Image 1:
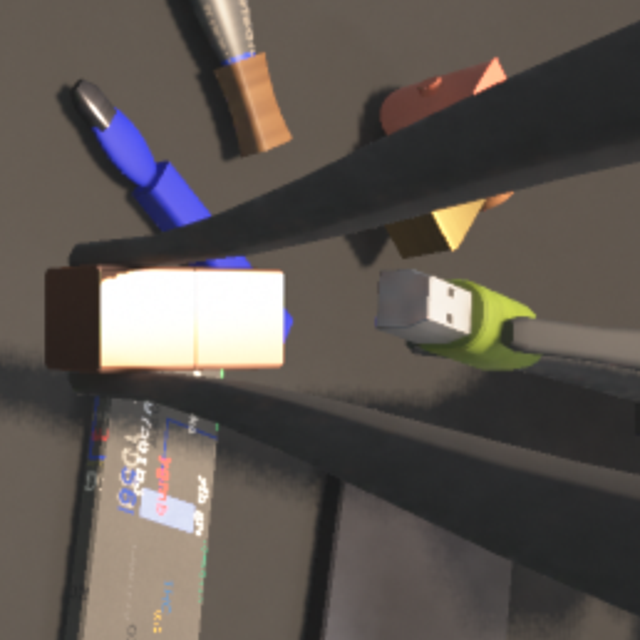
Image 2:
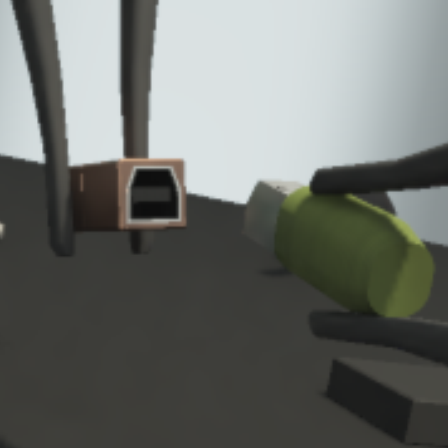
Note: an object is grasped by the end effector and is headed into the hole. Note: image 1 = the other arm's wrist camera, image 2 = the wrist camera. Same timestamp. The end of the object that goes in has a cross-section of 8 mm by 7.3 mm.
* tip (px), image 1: [403, 298]
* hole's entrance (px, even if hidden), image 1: [251, 318]
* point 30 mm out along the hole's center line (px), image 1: [428, 318]
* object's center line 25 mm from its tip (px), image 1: [486, 331]
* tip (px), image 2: [273, 207]
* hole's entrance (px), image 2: [153, 194]
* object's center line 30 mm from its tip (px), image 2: [379, 267]
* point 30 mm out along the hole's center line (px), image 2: [262, 185]
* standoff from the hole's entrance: 28.6 mm
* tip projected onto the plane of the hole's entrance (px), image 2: [169, 212]
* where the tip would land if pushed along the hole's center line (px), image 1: [235, 296]
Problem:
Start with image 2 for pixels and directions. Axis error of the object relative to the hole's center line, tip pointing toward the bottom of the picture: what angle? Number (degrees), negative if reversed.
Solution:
-13.9
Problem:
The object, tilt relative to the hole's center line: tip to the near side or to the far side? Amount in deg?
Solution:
far side, 11.1 deg
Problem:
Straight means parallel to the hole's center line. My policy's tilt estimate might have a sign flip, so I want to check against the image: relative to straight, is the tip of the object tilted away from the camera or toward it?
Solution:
The tip is tilted away from the camera.
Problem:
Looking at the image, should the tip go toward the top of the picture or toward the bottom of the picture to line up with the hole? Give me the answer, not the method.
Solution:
up
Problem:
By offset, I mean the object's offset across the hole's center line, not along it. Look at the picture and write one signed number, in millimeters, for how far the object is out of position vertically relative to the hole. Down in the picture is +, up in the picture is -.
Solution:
+2.9 mm
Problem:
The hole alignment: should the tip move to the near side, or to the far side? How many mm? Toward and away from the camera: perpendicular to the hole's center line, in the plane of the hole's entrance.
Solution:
near side, 2.6 mm
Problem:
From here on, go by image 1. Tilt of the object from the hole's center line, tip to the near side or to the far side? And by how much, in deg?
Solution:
near side, 14.4 deg
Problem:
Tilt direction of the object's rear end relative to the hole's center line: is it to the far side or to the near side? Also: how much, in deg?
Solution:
far side, 14.4 deg
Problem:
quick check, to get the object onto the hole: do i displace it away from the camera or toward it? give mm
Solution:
toward the camera, 2.8 mm
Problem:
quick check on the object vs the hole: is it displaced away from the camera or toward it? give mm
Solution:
away from the camera, 2.8 mm
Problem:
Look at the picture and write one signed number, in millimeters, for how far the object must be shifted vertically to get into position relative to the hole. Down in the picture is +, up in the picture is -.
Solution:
+2.6 mm
